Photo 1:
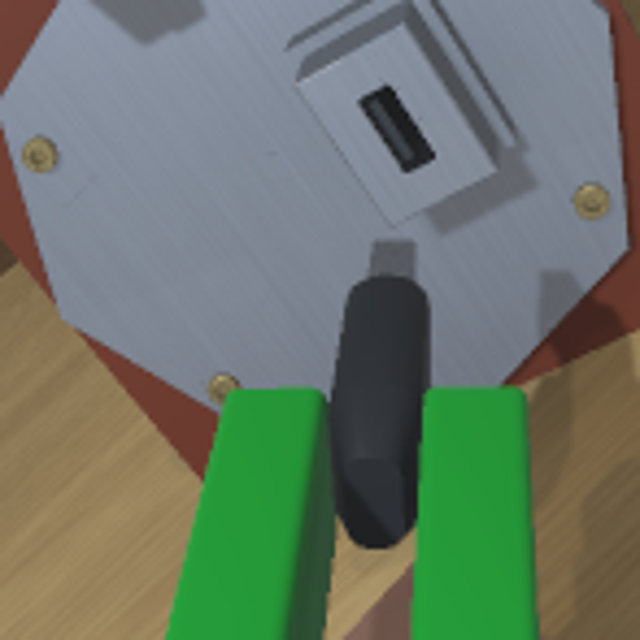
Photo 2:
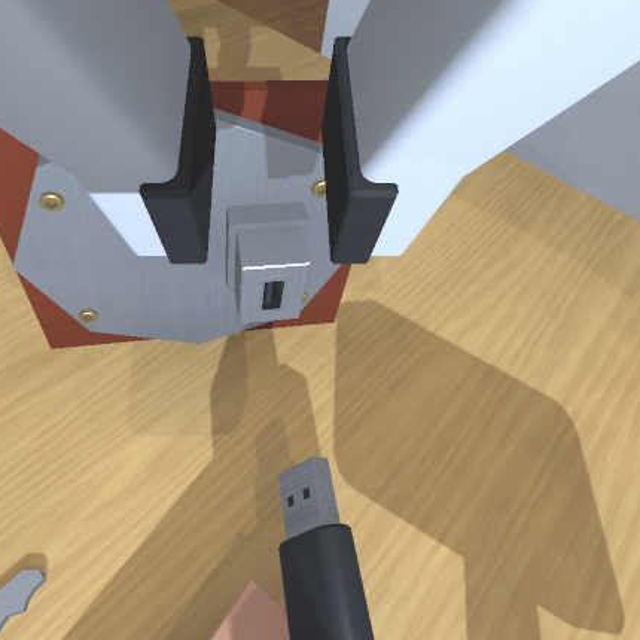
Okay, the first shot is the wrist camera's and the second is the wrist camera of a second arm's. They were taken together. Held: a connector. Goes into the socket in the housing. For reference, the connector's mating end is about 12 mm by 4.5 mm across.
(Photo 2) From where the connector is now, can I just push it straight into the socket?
No. Roll the connector 29.7° counterclockwise, as seen from its tail end. Move the connector 3.3 mm towards the camera. Then guide it straight in.
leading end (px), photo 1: (395, 287)
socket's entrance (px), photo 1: (397, 129)
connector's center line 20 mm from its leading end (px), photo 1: (385, 389)
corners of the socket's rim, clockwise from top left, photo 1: (355, 100), (389, 82), (438, 157), (405, 175)
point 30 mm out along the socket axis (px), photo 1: (383, 223)
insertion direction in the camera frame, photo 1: [0.00, -0.61, 0.79]
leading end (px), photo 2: (302, 466)
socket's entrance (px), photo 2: (272, 295)
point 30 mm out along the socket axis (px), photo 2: (293, 409)
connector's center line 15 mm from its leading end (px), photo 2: (316, 553)
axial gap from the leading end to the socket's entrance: 40.6 mm
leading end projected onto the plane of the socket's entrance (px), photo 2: (272, 303)
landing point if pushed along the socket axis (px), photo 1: (411, 148)
